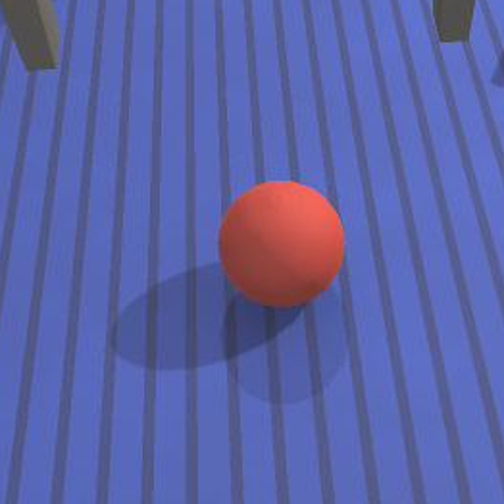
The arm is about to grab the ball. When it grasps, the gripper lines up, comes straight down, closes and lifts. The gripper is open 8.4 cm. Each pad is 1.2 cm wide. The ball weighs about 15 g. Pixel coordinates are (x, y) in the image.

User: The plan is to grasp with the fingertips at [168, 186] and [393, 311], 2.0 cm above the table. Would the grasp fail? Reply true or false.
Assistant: false
